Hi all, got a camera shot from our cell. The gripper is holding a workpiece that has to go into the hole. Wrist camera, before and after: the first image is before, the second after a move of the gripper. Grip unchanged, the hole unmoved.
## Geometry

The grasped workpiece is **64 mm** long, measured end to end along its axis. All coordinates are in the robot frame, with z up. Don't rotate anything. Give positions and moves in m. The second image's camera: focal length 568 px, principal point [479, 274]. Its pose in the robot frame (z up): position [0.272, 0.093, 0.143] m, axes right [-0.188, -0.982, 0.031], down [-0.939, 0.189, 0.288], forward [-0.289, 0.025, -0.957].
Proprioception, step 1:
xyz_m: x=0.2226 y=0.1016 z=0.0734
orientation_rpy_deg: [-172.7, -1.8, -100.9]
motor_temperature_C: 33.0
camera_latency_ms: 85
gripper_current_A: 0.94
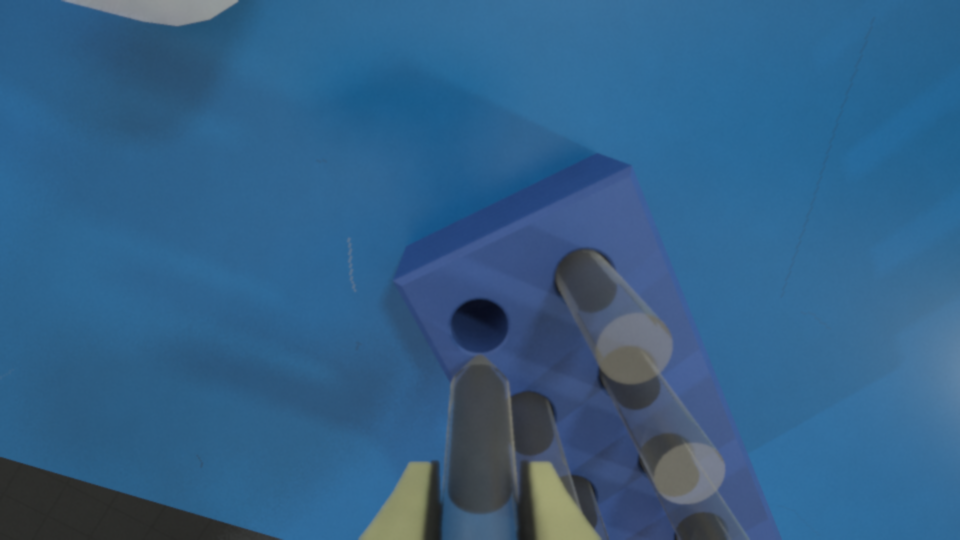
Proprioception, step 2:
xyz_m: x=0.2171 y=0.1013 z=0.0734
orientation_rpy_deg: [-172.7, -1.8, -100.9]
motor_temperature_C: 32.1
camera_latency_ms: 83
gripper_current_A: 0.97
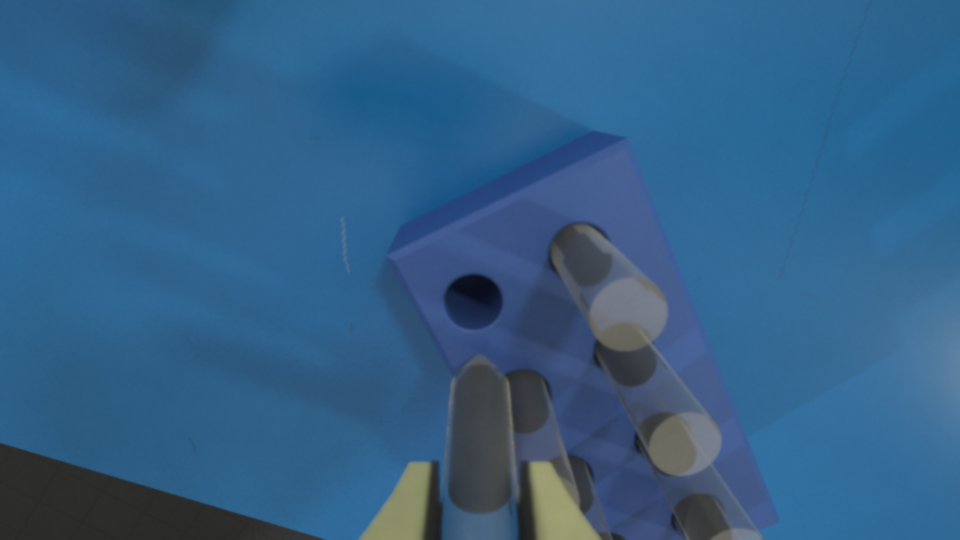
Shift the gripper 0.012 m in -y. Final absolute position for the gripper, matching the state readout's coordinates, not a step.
x=0.2171 y=0.0893 z=0.0734

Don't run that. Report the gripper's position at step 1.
x=0.2226 y=0.1016 z=0.0734
